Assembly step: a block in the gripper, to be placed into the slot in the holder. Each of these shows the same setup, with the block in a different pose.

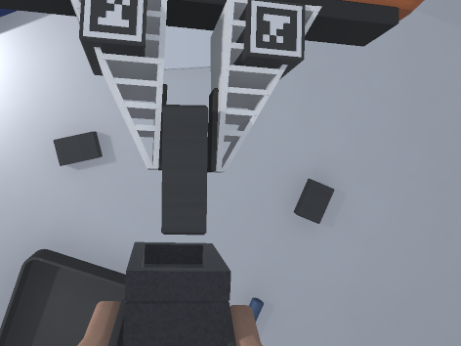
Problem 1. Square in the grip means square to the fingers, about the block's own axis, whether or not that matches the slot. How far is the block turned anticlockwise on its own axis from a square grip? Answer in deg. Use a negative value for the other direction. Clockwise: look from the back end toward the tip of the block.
-8.9
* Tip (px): [186, 228]
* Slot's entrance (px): [176, 254]
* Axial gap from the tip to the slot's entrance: 7.7 mm

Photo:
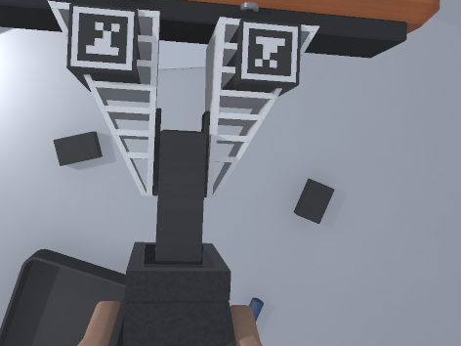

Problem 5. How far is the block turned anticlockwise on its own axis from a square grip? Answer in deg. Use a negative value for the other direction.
0.0
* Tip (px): [176, 254]
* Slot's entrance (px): [176, 254]
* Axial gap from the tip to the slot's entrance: 0.2 mm

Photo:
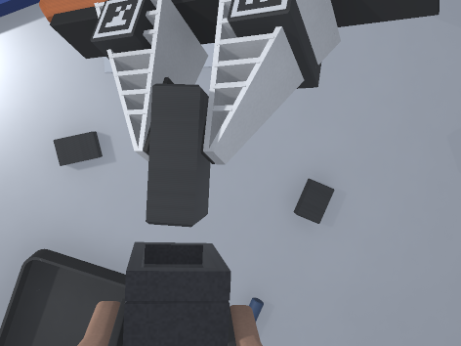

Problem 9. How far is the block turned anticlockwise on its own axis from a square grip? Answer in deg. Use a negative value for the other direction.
+19.6
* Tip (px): [179, 220]
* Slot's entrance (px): [176, 254]
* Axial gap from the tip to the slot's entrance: 11.5 mm

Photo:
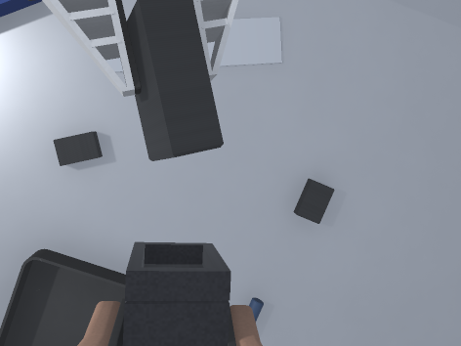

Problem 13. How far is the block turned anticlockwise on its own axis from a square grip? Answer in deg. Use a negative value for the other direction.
+11.4
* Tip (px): [183, 154]
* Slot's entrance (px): [176, 254]
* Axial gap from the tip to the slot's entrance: 29.8 mm

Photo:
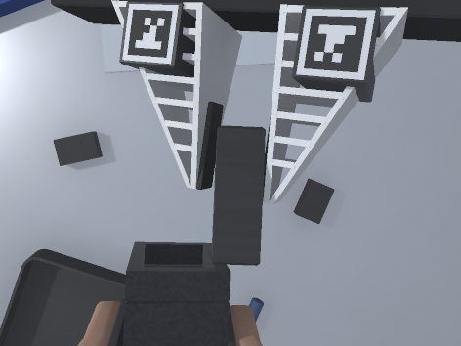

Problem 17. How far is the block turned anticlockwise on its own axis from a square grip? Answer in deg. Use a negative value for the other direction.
+22.0
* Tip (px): [233, 255]
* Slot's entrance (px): [176, 254]
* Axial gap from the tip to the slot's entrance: 1.5 mm

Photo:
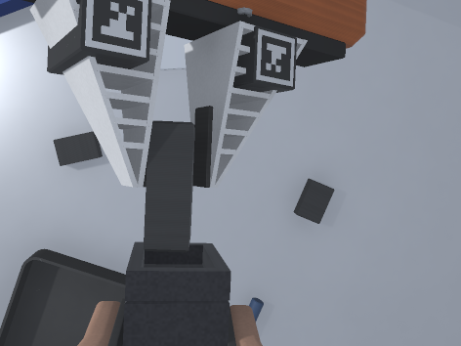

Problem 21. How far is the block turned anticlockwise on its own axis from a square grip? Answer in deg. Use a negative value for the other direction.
-31.9
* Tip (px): [169, 244]
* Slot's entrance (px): [176, 254]
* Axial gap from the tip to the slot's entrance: 2.7 mm

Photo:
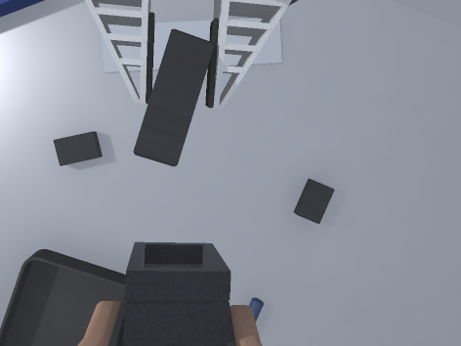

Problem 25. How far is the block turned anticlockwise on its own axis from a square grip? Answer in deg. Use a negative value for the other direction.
-0.1
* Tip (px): [155, 160]
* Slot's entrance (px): [176, 254]
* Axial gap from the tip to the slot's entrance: 28.1 mm
